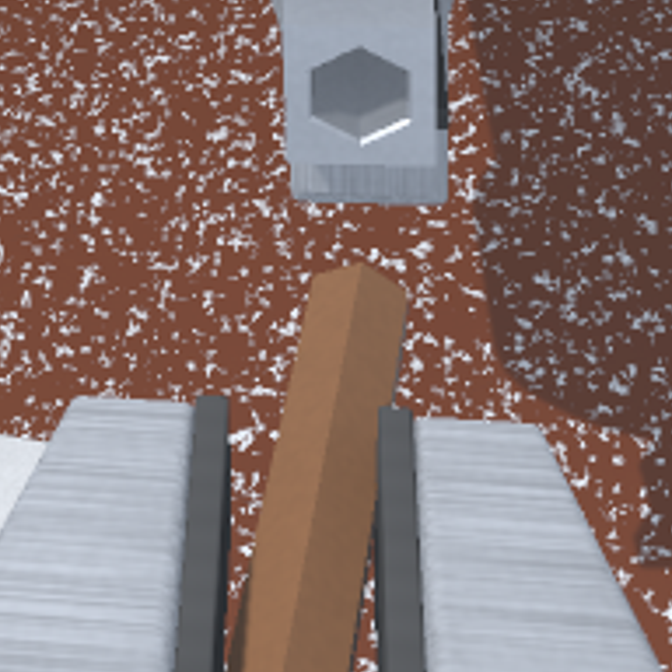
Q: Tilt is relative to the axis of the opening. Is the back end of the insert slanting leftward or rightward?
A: It slants leftward.

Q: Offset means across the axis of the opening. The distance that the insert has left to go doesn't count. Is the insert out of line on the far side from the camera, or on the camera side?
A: On the far side from the camera, 7 mm.

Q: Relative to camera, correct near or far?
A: Near
